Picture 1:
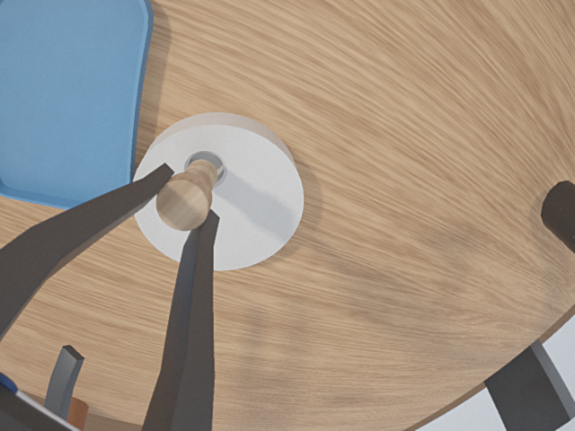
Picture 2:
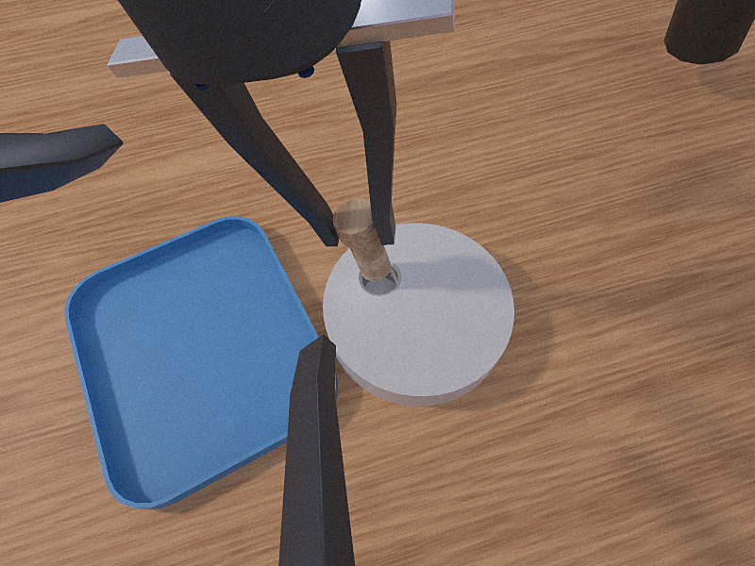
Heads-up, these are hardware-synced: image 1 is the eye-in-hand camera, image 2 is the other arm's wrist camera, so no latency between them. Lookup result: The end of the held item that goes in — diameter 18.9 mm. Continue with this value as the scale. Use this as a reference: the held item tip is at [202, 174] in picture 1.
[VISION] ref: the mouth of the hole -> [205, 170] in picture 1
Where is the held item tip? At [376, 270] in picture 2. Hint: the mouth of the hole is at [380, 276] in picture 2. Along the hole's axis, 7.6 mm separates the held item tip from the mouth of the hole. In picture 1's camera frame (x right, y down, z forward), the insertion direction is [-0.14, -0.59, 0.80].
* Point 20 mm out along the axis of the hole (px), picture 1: [202, 187]
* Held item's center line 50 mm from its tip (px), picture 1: [182, 205]
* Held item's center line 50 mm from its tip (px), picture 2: [354, 217]
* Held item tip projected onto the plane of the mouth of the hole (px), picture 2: [376, 275]
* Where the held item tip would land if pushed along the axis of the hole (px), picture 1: [203, 168]
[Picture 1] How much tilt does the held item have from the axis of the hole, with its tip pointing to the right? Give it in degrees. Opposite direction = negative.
+8
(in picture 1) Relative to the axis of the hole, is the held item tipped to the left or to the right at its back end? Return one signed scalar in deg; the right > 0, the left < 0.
-8
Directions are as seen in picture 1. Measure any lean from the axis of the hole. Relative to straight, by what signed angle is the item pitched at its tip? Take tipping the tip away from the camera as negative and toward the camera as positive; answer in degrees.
-11°
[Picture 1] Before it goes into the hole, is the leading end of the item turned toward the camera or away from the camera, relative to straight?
away
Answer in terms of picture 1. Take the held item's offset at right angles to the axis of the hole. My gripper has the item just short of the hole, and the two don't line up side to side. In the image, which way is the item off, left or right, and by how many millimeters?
Left, 1.4 mm
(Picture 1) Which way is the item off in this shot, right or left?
It's off to the left.
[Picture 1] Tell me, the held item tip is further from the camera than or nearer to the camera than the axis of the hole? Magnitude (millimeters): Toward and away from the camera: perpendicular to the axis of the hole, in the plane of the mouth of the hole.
Nearer, 1.6 mm
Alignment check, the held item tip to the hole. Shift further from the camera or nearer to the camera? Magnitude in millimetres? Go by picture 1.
Further, 1.6 mm
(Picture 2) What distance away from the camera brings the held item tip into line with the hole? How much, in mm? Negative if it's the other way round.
-0.8
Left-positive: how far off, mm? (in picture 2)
2.0 mm
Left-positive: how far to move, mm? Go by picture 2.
-2.0 mm
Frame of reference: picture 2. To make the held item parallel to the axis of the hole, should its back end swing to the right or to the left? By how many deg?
Right, 12 degrees
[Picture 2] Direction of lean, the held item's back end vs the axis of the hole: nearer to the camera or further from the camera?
Further
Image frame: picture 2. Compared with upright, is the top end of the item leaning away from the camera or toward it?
away
